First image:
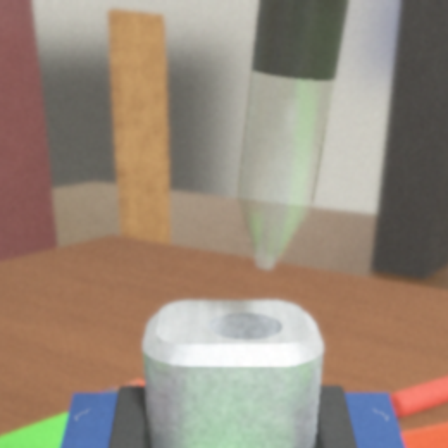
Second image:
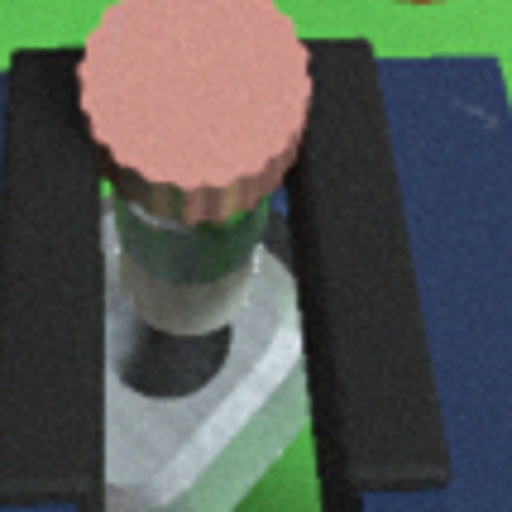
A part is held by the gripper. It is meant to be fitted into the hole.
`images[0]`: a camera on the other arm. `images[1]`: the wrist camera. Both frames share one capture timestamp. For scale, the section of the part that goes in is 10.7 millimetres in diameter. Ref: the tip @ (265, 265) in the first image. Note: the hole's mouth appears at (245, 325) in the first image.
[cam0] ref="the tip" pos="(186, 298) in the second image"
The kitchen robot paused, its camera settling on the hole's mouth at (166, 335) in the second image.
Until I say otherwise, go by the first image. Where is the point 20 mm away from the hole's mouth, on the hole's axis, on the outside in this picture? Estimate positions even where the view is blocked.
(248, 192)
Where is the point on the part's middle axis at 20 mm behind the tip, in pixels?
(286, 119)
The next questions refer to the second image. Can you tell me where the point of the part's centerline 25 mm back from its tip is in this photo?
(189, 213)
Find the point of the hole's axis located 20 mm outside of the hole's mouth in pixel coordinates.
(134, 281)
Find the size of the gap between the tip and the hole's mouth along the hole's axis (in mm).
10.0
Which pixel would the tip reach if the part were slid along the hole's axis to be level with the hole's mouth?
(199, 324)
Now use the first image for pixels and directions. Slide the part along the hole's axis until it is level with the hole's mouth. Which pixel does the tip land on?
(262, 329)
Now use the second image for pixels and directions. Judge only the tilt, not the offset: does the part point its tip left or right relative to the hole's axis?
Left
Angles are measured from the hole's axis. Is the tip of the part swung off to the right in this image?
No.
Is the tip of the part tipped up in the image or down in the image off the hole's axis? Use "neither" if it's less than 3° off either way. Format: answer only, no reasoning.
neither
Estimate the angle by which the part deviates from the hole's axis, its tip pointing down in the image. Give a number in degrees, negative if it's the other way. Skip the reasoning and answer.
1
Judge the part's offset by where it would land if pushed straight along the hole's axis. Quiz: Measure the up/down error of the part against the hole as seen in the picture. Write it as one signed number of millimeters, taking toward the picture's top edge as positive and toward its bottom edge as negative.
+0.9 mm
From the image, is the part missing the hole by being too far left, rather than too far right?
No
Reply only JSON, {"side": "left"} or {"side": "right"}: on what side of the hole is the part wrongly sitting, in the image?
{"side": "right"}
